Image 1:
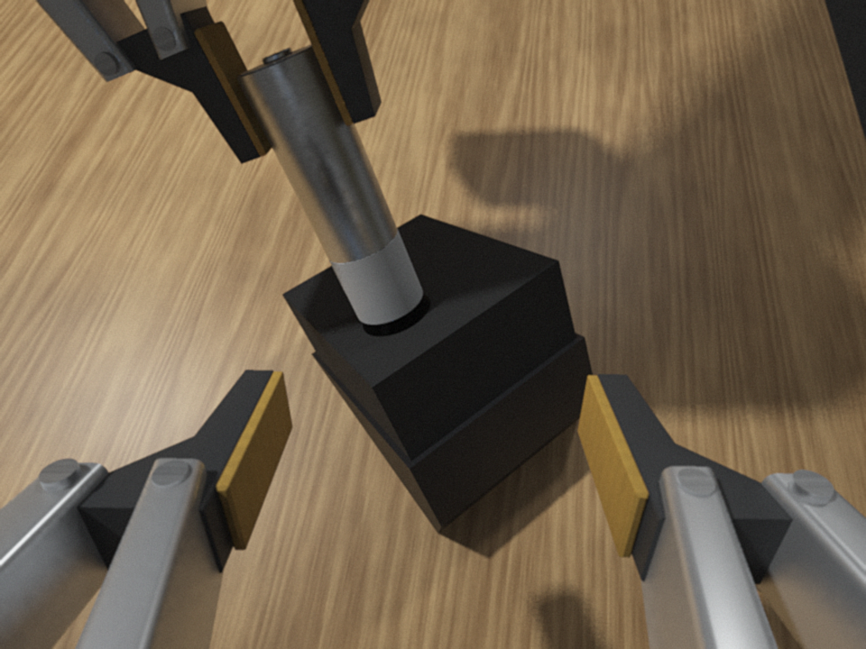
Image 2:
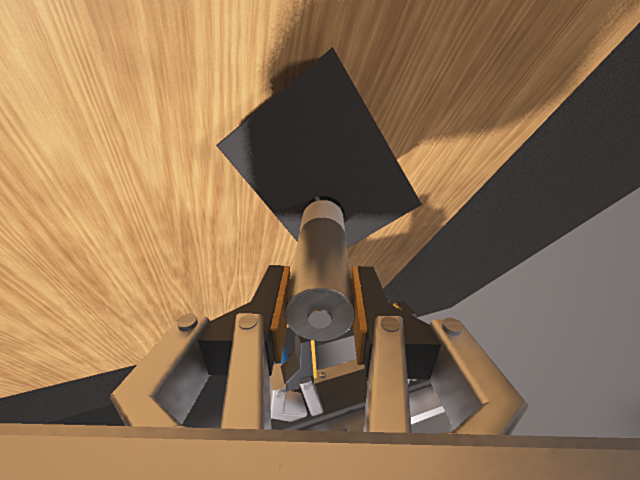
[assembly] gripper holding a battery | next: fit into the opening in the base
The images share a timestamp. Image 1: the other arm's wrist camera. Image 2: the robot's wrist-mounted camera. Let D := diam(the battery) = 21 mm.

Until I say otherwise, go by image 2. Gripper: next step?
It's lined up and straight, so slide it straight in.
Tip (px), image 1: [390, 303]
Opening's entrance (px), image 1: [396, 313]
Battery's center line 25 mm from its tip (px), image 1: [357, 231]
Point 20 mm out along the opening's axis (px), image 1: [371, 257]
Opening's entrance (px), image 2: [323, 215]
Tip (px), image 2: [322, 219]
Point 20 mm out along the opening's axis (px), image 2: [323, 233]
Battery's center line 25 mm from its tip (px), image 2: [322, 242]
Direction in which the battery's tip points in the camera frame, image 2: [0.02, -0.48, 0.88]
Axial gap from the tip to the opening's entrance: 4 mm
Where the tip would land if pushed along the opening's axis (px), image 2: [322, 216]
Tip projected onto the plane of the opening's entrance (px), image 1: [395, 313]
